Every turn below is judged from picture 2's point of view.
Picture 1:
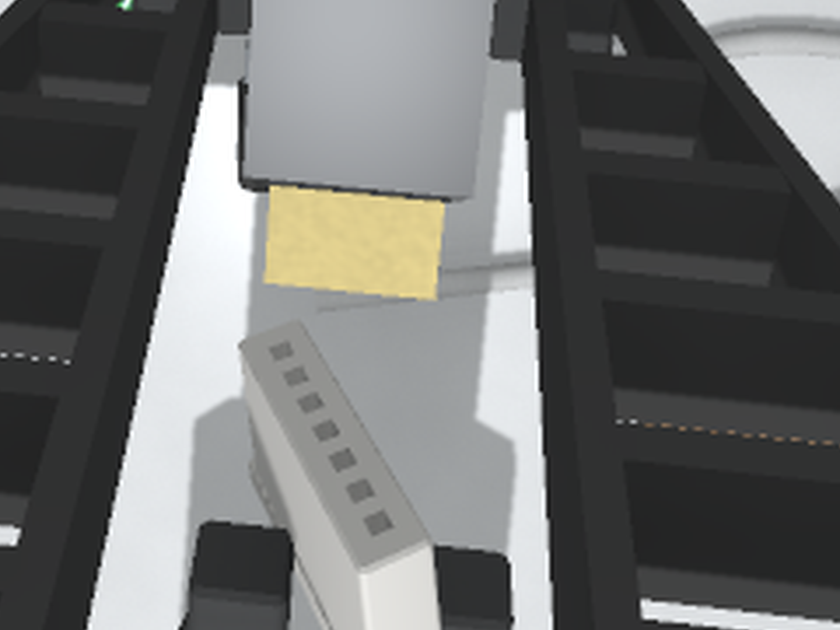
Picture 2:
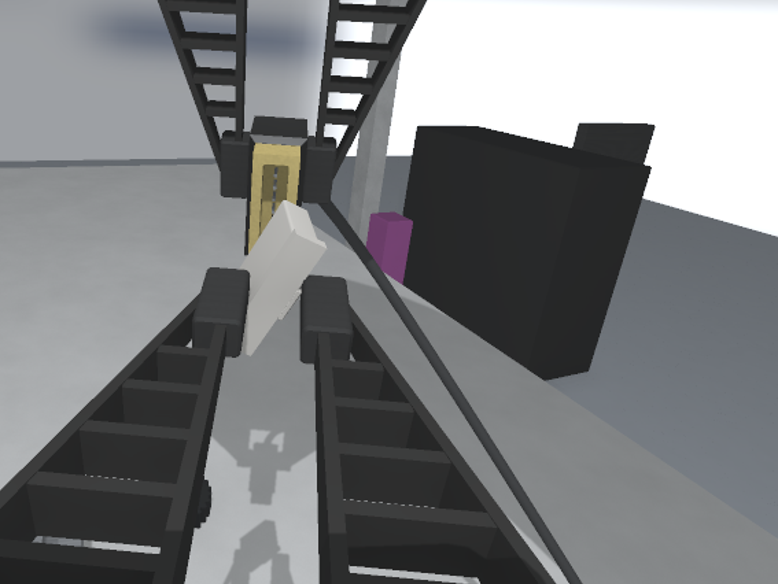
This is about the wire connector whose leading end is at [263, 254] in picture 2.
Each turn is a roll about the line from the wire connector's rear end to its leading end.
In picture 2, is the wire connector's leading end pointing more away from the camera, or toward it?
Away

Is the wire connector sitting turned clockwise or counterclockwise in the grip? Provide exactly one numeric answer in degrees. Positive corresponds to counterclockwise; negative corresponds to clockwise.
-27.0

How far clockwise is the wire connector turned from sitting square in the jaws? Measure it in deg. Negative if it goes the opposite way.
27.0
